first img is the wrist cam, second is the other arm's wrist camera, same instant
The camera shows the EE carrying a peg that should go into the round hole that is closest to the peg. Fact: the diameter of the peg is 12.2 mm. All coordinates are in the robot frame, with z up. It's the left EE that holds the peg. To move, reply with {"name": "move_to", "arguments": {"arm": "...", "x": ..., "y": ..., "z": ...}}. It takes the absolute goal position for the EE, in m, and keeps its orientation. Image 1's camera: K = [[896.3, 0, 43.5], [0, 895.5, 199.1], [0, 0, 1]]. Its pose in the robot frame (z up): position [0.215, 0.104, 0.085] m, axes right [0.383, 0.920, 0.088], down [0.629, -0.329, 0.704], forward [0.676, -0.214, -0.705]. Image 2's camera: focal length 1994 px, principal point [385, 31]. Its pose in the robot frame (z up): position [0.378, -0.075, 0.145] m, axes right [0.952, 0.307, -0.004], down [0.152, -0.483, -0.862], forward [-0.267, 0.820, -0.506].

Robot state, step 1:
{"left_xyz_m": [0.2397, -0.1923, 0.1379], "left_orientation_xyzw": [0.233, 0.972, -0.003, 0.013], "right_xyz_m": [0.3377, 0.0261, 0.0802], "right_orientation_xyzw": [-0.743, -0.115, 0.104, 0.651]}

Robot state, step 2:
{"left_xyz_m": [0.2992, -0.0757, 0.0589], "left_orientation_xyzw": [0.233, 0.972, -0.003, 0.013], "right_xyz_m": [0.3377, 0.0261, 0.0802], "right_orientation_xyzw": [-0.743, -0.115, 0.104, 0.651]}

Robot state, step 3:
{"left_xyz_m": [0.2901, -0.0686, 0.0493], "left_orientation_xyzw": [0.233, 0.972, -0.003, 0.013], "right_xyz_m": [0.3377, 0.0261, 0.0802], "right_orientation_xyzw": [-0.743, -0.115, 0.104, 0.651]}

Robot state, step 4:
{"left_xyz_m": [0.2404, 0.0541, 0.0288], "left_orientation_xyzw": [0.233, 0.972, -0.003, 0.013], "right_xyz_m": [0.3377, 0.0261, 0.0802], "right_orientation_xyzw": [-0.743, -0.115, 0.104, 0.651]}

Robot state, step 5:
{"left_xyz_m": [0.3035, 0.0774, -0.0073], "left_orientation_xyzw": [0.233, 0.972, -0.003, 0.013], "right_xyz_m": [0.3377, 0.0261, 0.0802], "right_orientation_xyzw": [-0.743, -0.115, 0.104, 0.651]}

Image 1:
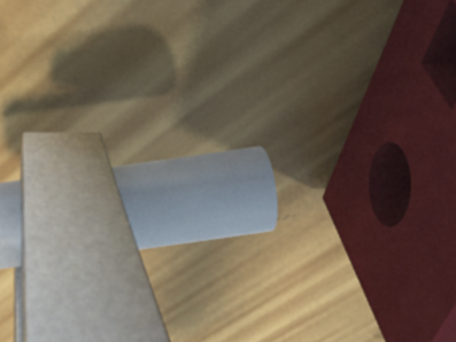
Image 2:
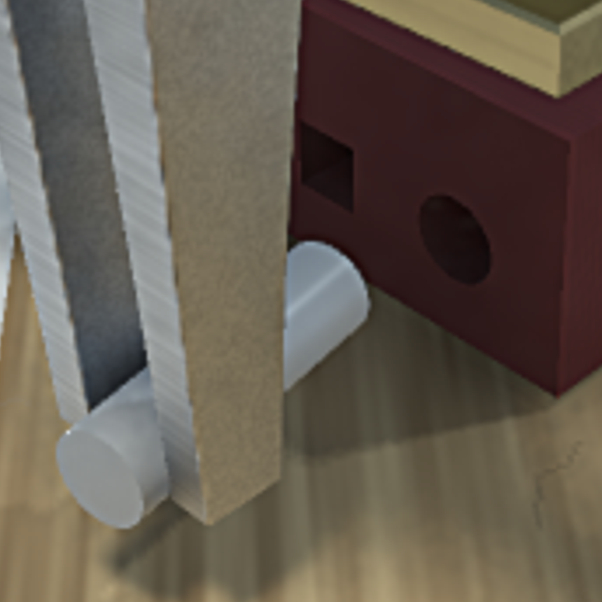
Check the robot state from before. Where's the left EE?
[0.3035, 0.0774, -0.0073]
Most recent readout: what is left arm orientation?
[0.233, 0.972, -0.003, 0.013]
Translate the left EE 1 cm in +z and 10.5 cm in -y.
{"name": "move_to", "arguments": {"arm": "left", "x": 0.3035, "y": -0.0276, "z": 0.0027}}
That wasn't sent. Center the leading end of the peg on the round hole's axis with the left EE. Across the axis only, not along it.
{"name": "move_to", "arguments": {"arm": "left", "x": 0.3053, "y": 0.0765, "z": -0.0100}}
